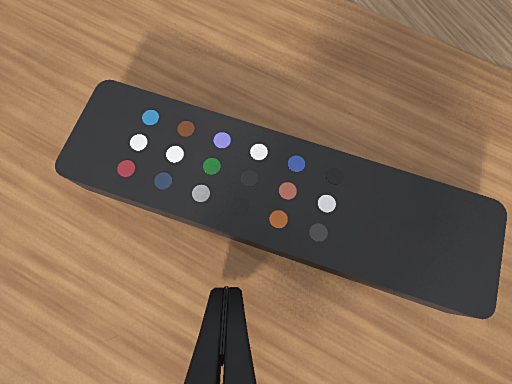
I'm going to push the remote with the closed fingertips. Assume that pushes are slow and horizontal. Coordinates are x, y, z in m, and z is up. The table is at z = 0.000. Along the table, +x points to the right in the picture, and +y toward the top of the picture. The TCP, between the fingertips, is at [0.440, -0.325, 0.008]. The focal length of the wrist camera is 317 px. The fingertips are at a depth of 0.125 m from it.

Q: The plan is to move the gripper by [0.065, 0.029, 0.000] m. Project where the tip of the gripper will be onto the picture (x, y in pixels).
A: [381, 221]

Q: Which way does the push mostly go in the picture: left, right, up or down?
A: right

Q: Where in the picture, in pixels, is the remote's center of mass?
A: [276, 193]

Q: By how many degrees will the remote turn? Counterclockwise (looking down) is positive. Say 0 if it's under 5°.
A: 17
